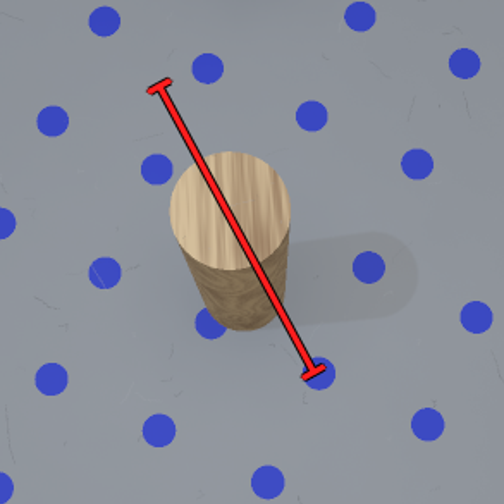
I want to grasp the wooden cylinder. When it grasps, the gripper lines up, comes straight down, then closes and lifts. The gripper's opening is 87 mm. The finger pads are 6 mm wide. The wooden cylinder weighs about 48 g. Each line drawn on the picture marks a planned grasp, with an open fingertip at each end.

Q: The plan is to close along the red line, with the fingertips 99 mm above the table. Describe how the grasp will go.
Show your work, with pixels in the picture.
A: Open fingertips: (159, 86) and (313, 372)
Way in: clear.
The fingers overlap it by 6 mm from their tips.
Width at the pads: 30 mm
Once gripped, the pads press on it head-on.
Weight: about 48 g
Center of mass: (238, 258), 1 mm horizontally from the middle of where it's gripped
The pads can hold that.
Answer: It's held firmly, and lifts cleanly.
